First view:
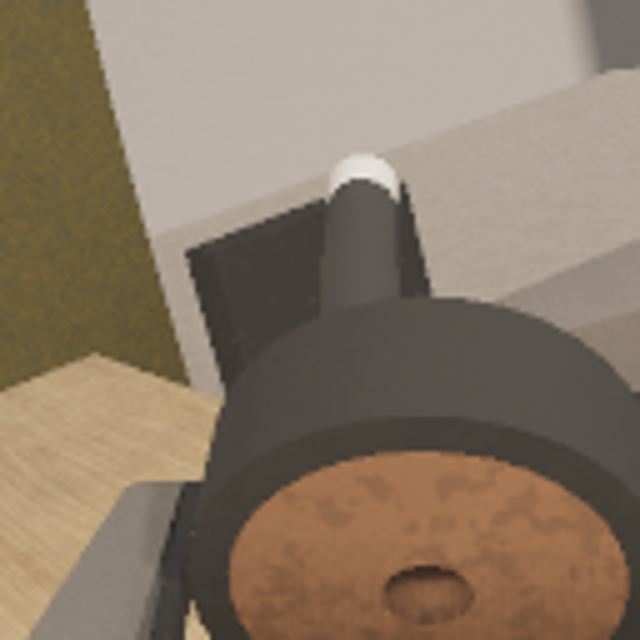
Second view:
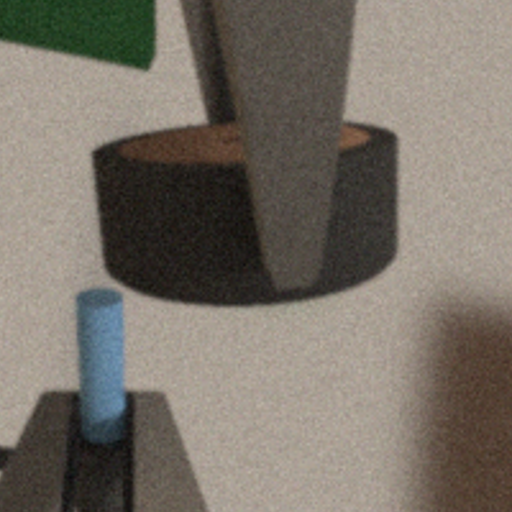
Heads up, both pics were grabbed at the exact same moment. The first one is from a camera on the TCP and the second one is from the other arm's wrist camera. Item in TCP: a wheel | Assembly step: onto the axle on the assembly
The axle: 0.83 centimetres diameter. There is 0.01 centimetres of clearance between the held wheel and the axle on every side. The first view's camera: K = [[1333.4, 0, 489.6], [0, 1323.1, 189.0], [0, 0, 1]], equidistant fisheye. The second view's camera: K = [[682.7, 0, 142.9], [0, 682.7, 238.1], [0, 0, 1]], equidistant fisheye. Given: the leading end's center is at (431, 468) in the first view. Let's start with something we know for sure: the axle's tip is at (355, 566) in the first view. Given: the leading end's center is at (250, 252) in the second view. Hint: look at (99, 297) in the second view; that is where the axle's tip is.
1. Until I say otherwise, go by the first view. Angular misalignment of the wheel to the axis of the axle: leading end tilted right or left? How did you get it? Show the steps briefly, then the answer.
Leading end at (431, 468)
10 mm back along its center line: (429, 537)
If it were straight, that would be at (435, 530)
The difference has a component of 6.0 px left
At about 10.37 px/mm, that's 6.0 / 10.37 = 0.6 mm
Its rear end leans asin(0.6 / 10) = 3° that way, so its leading end points right
=> Right
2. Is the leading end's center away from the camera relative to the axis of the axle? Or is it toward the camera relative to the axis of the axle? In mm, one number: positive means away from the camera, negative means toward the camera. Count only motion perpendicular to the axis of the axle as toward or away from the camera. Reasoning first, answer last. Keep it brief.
The first view: leading end at (431, 468), axle at (355, 566)
The second view: leading end at (250, 252), axle at (99, 297)
Let g be the gap along the axis, d the offset away from the first view's camera, and s the offset to the right in the first view
s ≈ 8.6 mm
In the first view it looks -10.4 mm out along the axis: 0.67 g + 0.74 d - 0.03 s = -10.4
In the second view it looks 23.3 mm across the axis (right is positive): -0.99 d - 0.13 s = 23.3
Solving: g = 12.1 mm, d = -24.7 mm
=> -24.7
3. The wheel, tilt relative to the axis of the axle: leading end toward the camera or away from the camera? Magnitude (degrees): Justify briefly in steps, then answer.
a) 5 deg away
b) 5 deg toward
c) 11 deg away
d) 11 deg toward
If it were straight, the wheel would be seen about 38° from end-on
It's seen about 43° from end-on
Its rear end leans 43 - 38 = 5° away from the camera, so its leading end points toward the camera
=> b
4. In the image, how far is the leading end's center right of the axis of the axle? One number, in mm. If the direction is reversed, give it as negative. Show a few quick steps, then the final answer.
Leading end at (431, 468), axle at (355, 566)
Gap along the axis ≈ 12.2 mm
Pushed straight on, it lands at (427, 400)
Its miss has a component of 75.2 px right
Scale that way ≈ 8.7 px/mm
Offset = 75.2 / 8.7 = 8.6 mm
=> 8.6
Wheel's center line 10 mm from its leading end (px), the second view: (246, 189)
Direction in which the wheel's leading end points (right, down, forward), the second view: [0.09, 0.96, 0.28]
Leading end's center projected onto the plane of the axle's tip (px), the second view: (245, 323)
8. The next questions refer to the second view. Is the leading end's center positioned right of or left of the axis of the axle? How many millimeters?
Right, 24.5 mm
